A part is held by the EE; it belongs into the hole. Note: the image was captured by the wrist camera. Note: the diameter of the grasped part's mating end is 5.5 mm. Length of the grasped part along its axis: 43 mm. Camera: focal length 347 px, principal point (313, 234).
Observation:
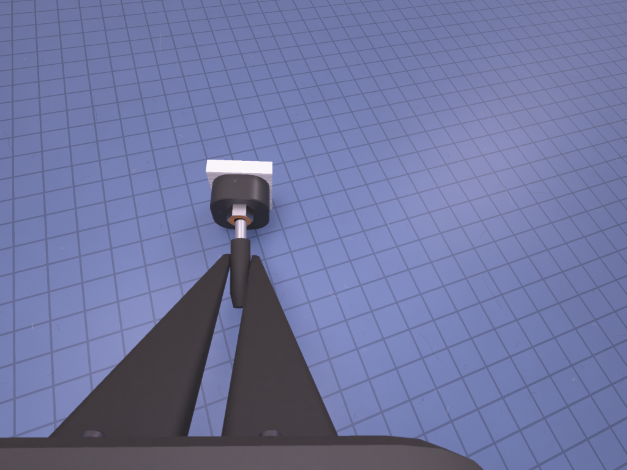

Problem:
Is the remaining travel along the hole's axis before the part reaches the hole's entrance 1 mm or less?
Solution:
yes
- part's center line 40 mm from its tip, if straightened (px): (236, 298)
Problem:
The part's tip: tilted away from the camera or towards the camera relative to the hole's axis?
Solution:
towards
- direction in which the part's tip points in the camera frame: [-0.07, -0.94, 0.35]
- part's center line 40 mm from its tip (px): (240, 300)
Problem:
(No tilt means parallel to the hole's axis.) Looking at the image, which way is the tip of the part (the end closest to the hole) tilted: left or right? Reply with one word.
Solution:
left
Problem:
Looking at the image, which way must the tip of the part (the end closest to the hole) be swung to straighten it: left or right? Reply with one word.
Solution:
right
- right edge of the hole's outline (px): (246, 221)
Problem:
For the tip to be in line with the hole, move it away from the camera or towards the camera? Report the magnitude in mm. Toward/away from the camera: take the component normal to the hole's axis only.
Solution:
away, 1 mm
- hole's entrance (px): (239, 220)
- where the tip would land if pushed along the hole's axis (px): (240, 220)
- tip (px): (240, 220)
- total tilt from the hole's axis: 6°
